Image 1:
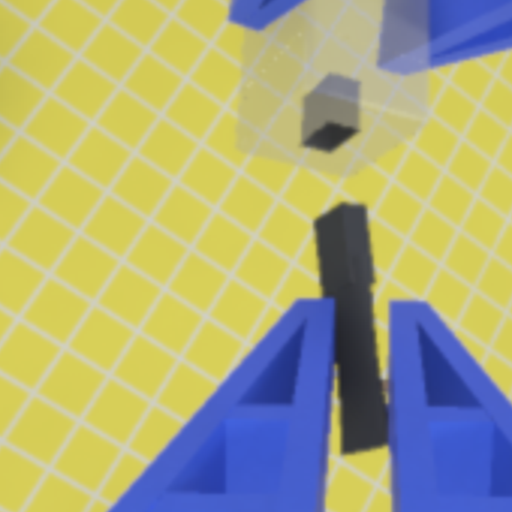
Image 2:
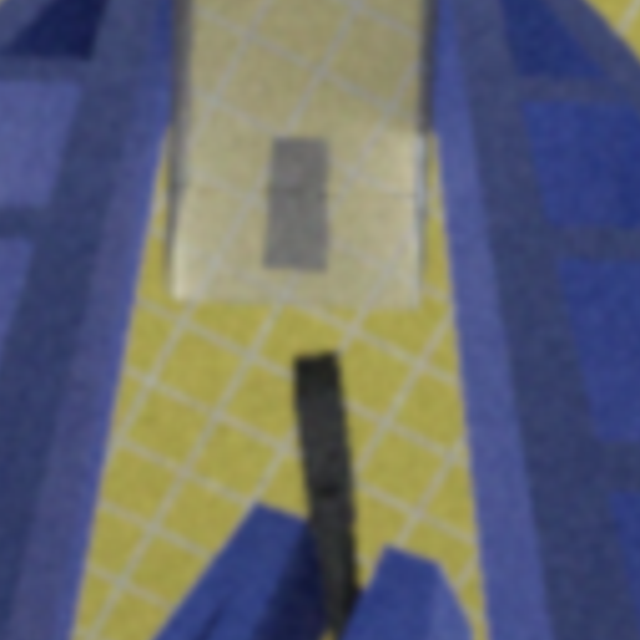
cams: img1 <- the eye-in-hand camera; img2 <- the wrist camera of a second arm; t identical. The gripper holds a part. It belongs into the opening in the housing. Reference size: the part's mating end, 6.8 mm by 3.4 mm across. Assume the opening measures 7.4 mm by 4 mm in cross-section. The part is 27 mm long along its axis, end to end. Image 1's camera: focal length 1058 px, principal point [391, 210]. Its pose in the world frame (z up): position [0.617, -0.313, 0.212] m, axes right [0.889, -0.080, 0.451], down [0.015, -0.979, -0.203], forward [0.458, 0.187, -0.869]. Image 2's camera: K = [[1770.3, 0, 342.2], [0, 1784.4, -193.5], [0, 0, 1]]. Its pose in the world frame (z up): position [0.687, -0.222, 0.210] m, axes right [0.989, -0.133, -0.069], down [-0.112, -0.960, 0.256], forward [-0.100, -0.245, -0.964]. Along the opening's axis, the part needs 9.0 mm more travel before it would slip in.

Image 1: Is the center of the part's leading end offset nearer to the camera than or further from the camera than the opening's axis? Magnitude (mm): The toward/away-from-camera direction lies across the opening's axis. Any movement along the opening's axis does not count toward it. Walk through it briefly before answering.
Image 1: tip at [339, 211], opening at [329, 137]
Image 2: tip at [316, 372], opening at [296, 247]
Let g be the gap along the axis, d the offset away from image 1's camera, and s the offset to the right in image 1
s ≈ 1.5 mm
In image 1 it looks 8.5 mm out along the axis: 0.9 g + 0.43 d = 8.5
In image 2 it looks 8.3 mm out along the axis: 0.93 g - 0.33 d + 0.17 s = 8.3
Solving: g = 9.0 mm, d = 1.0 mm
So: Further, 1.0 mm
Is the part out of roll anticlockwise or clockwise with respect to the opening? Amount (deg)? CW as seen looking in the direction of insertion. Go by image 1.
Clockwise, 1°
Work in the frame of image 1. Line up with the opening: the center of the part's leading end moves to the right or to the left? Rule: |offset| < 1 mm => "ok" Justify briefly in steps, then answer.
Tip at [339, 211], opening at [329, 137]
Gap along the axis ≈ 9.0 mm
Pushed straight in, it lands at [341, 141]
Its miss has a component of 12.4 px to the right
Scale that way ≈ 8.37 px/mm
Offset = 12.4 / 8.37 = 1.5 mm
So: Left
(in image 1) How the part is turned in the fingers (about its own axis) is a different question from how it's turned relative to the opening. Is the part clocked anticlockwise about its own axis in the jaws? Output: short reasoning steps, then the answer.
Across its tip, its midline runs from [326, 210] to [351, 212]
Square in the fingers, that would run from [324, 213] to [353, 209]
So it's rolled about 31° clockwise
So: No
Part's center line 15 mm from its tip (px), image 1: [353, 337]
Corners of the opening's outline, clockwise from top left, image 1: [300, 145], [328, 122], [359, 130], [329, 152]
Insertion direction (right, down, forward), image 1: [0.02, -0.93, 0.36]
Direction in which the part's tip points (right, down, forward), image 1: [-0.12, -0.95, 0.29]
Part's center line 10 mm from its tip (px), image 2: [333, 507]
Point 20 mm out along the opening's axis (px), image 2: [285, 520]
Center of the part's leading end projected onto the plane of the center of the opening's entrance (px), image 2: [321, 247]
